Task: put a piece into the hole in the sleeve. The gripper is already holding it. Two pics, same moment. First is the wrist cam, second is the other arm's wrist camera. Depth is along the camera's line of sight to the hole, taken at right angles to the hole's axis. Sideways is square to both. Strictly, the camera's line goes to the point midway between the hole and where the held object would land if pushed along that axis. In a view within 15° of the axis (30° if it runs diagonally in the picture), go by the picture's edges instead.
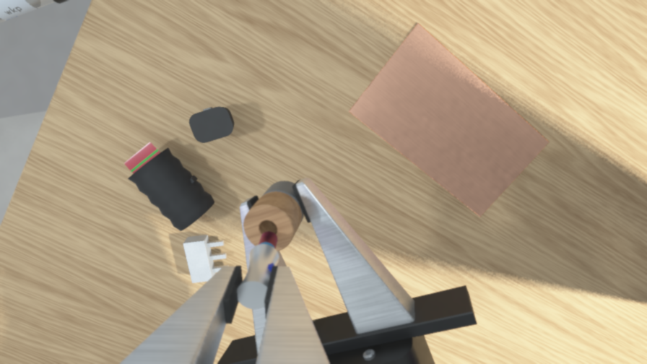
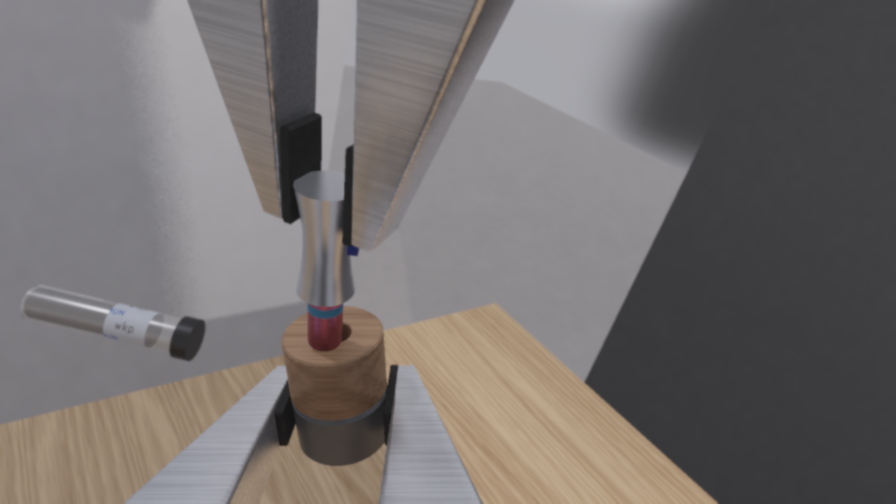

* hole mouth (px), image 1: (268, 229)
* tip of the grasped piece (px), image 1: (269, 238)
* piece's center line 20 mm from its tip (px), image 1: (261, 268)
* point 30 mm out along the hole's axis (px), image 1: (238, 272)
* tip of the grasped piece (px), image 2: (324, 340)
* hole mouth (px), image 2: (333, 332)
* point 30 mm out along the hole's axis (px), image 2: (316, 194)
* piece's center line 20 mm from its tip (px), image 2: (326, 256)
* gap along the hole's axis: 1 mm
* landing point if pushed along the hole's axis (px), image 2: (325, 343)
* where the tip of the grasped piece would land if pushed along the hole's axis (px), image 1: (269, 237)
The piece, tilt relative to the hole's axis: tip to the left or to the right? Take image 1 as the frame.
left
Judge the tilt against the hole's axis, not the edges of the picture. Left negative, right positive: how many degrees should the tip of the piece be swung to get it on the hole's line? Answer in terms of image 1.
9.0°
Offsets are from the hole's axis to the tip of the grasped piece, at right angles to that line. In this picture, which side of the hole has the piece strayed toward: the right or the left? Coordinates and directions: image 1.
It has strayed toward the right.
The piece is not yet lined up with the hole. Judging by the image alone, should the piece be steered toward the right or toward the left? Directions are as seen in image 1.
Toward the left
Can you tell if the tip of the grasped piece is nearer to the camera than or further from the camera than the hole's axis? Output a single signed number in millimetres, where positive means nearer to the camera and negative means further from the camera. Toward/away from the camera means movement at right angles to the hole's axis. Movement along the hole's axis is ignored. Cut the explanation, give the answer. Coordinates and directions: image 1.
-3
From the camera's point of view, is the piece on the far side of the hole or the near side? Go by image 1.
The far side
